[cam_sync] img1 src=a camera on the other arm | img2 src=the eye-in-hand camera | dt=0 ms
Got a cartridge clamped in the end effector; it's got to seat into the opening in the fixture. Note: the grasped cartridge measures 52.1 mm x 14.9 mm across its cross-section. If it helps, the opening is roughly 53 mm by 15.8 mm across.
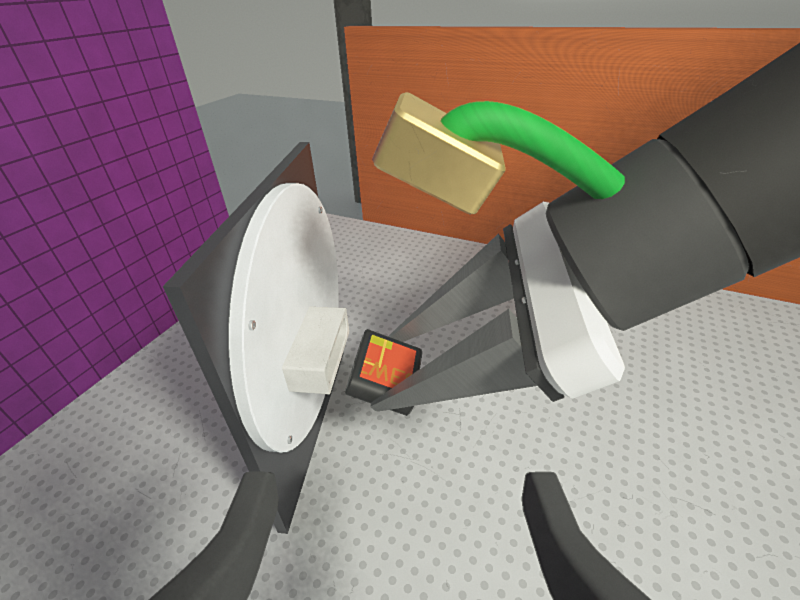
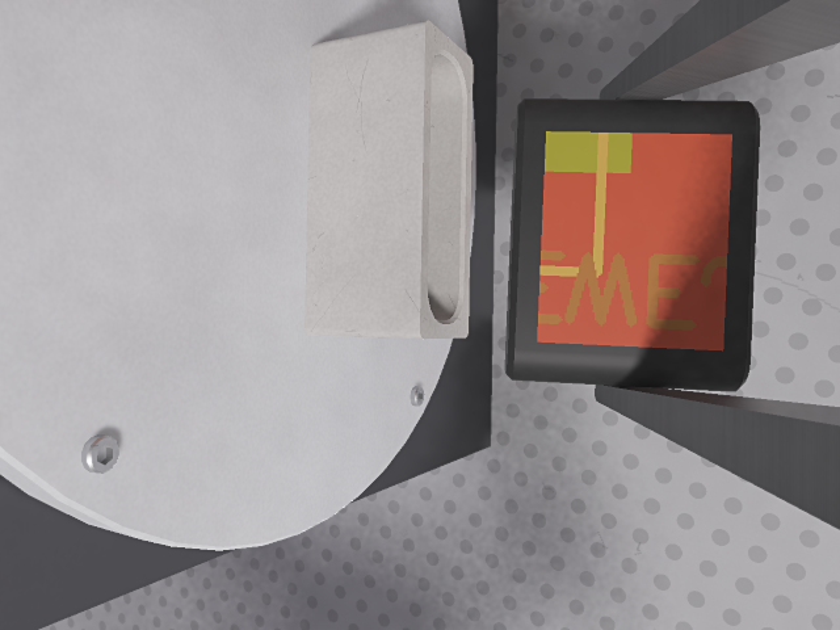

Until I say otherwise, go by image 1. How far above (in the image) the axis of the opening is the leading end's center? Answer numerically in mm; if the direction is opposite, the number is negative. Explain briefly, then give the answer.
Leading end at (355, 359), opening at (338, 348)
Gap along the axis ≈ 14.4 mm
Pushed straight in, it lands at (333, 357)
Its miss has a component of 9.5 px down in the image
Scale that way ≈ 1.54 px/mm
Offset = 9.5 / 1.54 = 6.2 mm
So: -6.2

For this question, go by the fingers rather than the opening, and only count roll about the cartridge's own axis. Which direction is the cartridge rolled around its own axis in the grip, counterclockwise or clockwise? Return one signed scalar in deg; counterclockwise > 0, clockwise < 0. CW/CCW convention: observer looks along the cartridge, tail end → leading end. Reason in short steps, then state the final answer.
Across its leading end, its midline runs from (346, 389) to (363, 333)
Square in the fingers, that would run from (346, 389) to (363, 333)
So it's rolled about 0°
So: 0

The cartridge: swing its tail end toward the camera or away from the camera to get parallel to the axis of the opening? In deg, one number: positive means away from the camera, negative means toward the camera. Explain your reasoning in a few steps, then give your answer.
If it were straight, the cartridge would be seen about 78° from end-on
It's seen about 93° from end-on
Its tail end leans 93 - 78 = 15° away from the camera, so its leading end points toward the camera
So: -15

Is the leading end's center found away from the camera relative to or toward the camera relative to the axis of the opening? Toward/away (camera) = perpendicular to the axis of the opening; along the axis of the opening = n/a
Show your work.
Image 1: leading end at (355, 359), opening at (338, 348)
Image 2: leading end at (511, 240), opening at (448, 188)
Let g be the gap along the axis, d the offset away from image 1's camera, and s the offset downward in image 1
s ≈ 6.1 mm
In image 1 it looks 11.5 mm out along the axis: 0.97 g + 0.25 d = 11.5
In image 2 it looks 10.5 mm across the axis (down is positive): -0.53 d + 0.85 s = 10.5
Solving: g = 14.4 mm, d = -10.0 mm
So: toward
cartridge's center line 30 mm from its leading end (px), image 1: (399, 374)
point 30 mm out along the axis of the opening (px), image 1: (382, 351)
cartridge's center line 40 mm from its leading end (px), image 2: (733, 247)
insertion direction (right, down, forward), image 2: [-0.88, -0.01, 0.47]
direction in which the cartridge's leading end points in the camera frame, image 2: [-0.99, -0.04, 0.10]
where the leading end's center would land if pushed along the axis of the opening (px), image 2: (441, 243)

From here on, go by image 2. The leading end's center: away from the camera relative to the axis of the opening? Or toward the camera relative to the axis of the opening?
toward

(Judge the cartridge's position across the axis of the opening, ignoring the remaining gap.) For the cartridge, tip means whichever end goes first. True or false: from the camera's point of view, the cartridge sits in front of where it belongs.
True
